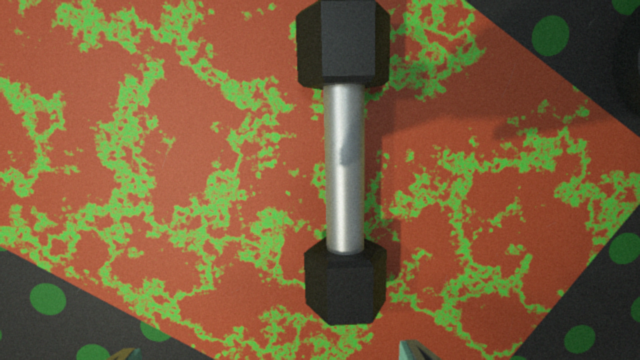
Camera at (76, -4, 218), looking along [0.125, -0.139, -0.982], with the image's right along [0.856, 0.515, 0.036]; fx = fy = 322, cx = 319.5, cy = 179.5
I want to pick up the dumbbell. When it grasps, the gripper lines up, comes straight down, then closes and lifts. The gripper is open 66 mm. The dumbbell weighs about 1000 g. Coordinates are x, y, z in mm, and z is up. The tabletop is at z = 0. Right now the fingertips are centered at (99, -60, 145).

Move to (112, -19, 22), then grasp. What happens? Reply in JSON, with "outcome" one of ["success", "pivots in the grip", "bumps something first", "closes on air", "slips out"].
{"outcome": "success"}

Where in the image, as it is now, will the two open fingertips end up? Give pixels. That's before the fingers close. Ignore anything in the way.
(291, 171) and (397, 170)

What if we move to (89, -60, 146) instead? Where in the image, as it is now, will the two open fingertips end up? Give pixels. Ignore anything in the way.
(102, 346) and (367, 338)

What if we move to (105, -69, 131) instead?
(169, 357) and (385, 350)
